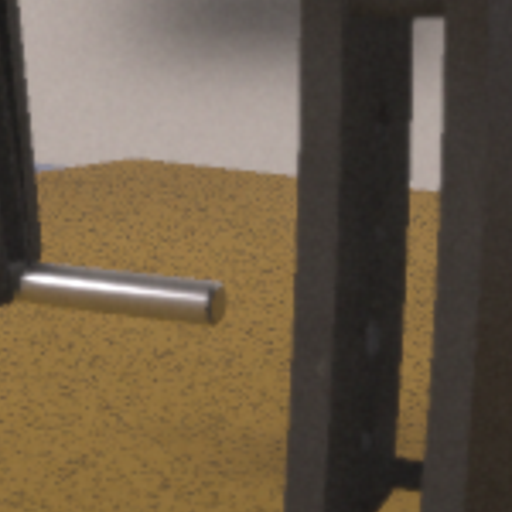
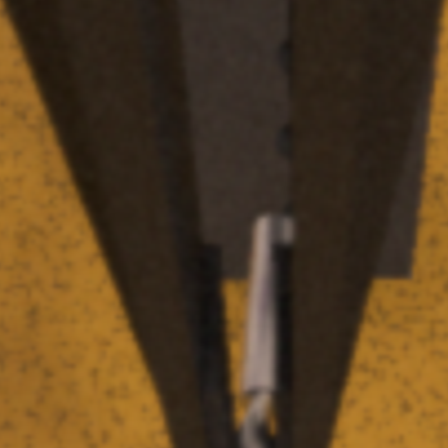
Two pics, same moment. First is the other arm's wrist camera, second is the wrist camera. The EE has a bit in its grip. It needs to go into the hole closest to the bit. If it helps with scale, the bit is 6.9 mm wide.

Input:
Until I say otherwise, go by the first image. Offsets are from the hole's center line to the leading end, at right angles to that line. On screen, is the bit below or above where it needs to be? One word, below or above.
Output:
above

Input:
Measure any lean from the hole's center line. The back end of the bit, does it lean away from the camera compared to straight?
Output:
Yes

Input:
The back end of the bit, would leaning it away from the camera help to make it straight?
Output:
No

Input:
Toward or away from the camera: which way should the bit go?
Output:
Toward the camera

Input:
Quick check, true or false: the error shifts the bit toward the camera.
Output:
False
